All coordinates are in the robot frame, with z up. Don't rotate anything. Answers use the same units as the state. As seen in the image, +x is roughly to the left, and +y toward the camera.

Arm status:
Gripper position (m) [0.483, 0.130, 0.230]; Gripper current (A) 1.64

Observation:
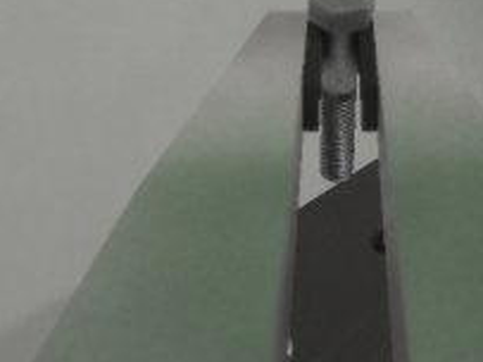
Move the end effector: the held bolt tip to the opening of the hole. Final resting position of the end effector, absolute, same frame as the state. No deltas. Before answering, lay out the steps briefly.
Now at [0.483, 0.130, 0.230]
Move by [-0.010, -0.009, -0.022]
x: 0.483 - 0.010 = 0.473
y: 0.130 - 0.009 = 0.121
z: 0.230 - 0.022 = 0.208
Final answer: [0.473, 0.121, 0.208]
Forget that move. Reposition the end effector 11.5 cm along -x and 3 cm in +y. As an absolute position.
[0.368, 0.160, 0.230]
